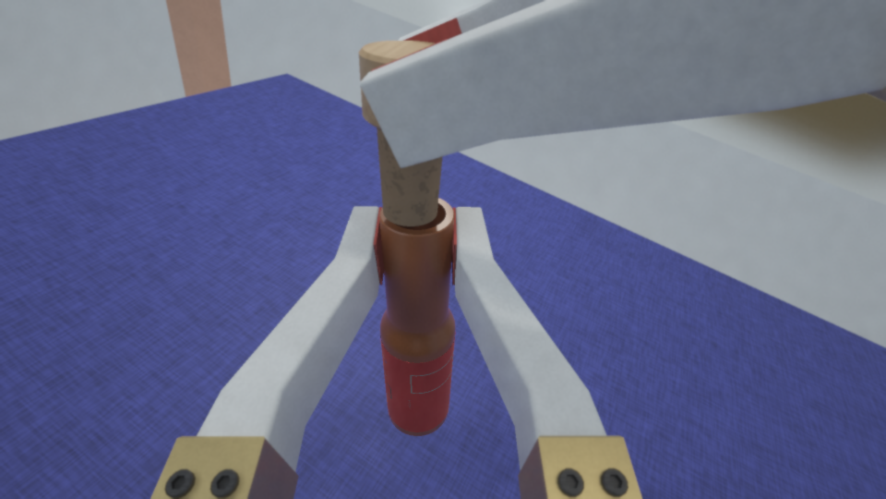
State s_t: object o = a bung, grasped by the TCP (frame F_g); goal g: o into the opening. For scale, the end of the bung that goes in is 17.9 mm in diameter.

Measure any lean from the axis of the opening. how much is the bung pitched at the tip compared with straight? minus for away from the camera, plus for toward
+2°

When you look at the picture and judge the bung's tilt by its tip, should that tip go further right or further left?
The tip should go further right.

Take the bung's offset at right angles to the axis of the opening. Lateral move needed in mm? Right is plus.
2.1 mm

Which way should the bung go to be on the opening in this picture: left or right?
right

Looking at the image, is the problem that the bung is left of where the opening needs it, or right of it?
It's left of it.

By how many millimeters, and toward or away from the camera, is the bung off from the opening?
3.4 mm toward the camera.
